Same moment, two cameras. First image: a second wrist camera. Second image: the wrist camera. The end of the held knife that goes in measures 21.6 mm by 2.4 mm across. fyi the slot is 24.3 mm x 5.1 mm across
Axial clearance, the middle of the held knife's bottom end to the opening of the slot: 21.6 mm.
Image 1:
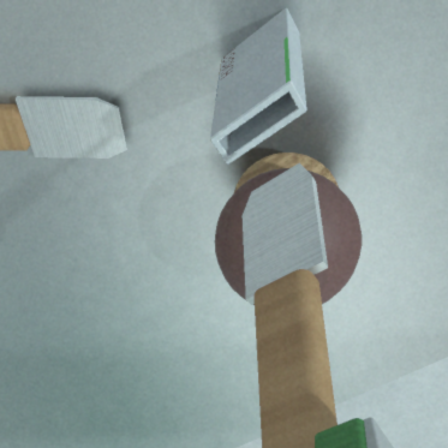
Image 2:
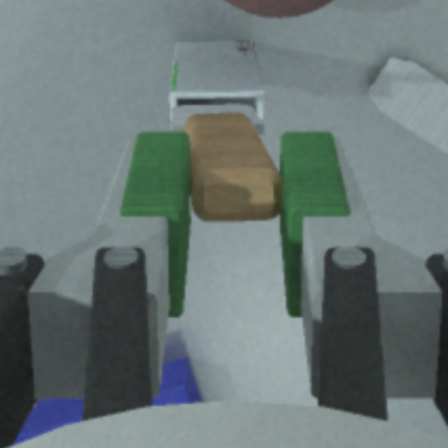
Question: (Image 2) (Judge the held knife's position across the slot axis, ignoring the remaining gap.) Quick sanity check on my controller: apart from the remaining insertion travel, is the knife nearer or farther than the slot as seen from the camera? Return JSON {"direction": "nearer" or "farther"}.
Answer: {"direction": "nearer"}
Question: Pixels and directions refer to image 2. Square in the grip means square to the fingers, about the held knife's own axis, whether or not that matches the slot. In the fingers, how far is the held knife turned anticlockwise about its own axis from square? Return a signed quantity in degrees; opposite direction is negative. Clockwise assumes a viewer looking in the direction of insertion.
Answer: 1
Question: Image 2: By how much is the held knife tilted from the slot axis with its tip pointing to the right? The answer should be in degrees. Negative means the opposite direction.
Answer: -3
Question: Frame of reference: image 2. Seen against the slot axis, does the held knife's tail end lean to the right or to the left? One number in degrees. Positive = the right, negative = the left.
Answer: 3
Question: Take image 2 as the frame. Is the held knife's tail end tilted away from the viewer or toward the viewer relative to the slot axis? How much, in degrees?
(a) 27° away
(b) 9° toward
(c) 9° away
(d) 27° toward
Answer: b
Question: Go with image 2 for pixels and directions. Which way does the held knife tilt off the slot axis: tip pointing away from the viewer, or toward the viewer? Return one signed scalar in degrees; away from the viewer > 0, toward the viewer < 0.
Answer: 9
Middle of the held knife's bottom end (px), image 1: [276, 179]
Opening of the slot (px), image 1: [257, 125]
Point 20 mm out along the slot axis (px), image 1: [256, 159]
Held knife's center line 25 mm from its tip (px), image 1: [282, 245]
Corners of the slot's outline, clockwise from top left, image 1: [218, 141], [288, 91], [298, 108], [228, 156]
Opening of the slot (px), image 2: [217, 106]
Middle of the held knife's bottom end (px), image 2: [210, 107]
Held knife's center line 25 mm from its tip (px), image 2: [215, 121]
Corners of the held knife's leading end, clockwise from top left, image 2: [182, 105], [238, 104], [238, 108], [182, 109]
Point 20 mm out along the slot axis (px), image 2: [217, 128]
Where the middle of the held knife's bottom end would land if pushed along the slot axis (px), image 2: [210, 84]
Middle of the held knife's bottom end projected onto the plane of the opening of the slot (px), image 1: [275, 141]
